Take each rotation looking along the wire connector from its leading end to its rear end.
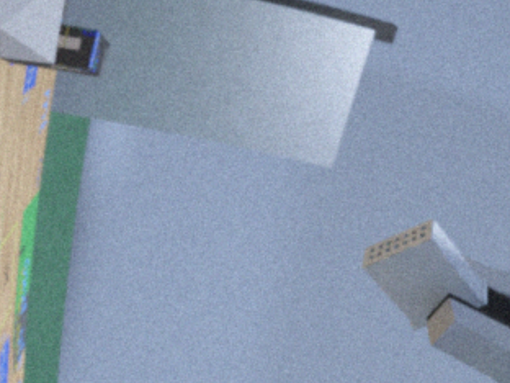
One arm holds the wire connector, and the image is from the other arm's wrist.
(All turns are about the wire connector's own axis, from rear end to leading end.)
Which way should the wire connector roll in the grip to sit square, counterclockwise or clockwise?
counterclockwise
